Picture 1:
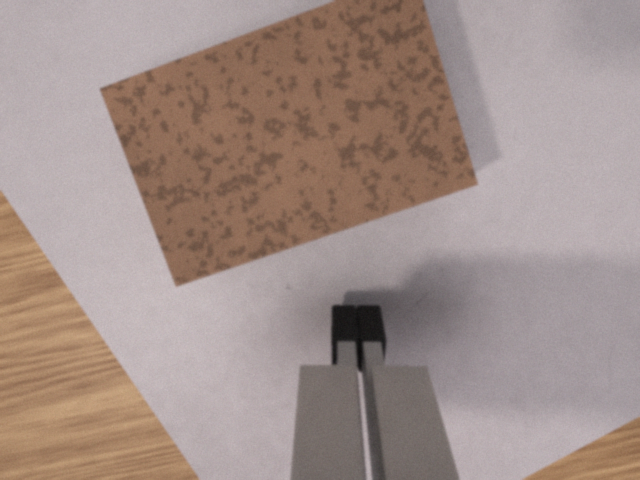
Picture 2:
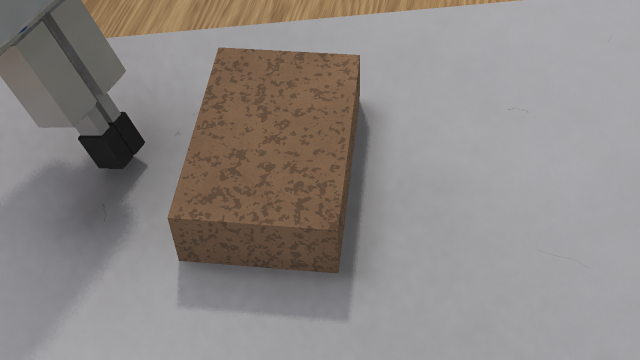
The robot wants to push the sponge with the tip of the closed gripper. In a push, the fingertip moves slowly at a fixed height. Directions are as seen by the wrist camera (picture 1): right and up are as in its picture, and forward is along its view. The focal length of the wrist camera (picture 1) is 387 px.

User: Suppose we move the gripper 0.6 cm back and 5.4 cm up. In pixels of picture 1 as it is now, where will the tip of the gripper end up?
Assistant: [355, 169]

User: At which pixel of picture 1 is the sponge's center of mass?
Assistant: [293, 143]

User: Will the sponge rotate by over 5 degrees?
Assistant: Yes.

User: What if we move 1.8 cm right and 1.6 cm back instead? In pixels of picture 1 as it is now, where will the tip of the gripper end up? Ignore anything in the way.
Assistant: [414, 331]

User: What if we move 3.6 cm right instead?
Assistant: [452, 321]

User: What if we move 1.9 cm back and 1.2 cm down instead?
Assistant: [360, 373]

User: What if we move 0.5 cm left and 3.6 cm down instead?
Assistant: [340, 420]

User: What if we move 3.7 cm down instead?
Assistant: [354, 423]
